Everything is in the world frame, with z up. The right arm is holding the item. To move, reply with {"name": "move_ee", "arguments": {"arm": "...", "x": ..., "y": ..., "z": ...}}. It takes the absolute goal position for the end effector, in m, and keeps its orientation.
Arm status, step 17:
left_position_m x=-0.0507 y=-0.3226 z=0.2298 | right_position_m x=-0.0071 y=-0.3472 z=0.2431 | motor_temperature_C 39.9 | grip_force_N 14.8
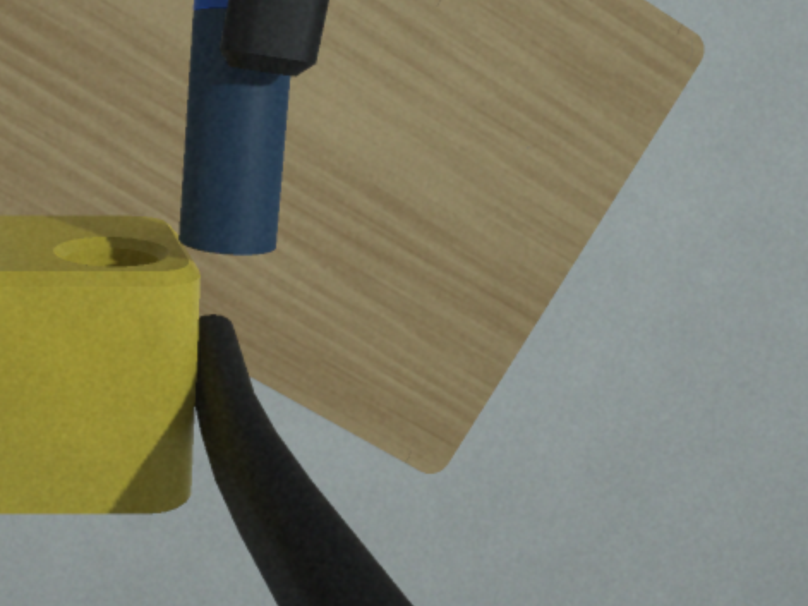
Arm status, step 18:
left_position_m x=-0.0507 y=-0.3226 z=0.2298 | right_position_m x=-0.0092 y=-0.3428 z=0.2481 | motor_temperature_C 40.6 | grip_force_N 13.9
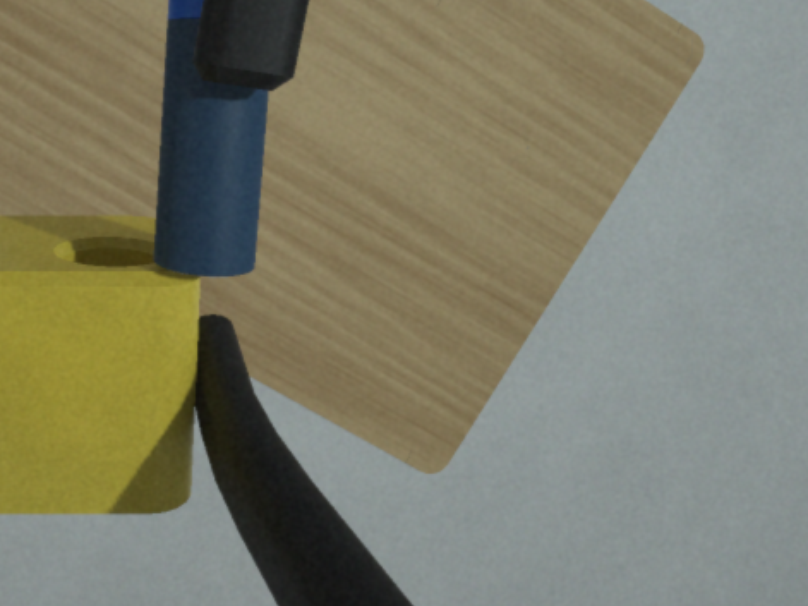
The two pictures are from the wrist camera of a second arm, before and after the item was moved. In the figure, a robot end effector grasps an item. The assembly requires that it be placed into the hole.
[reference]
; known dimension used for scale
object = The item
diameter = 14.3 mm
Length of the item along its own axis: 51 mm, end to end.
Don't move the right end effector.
{"name": "move_ee", "arguments": {"arm": "right", "x": -0.0092, "y": -0.3428, "z": 0.2481}}
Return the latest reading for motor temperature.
40.6 C
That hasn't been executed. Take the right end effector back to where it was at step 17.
{"name": "move_ee", "arguments": {"arm": "right", "x": -0.0071, "y": -0.3472, "z": 0.2431}}
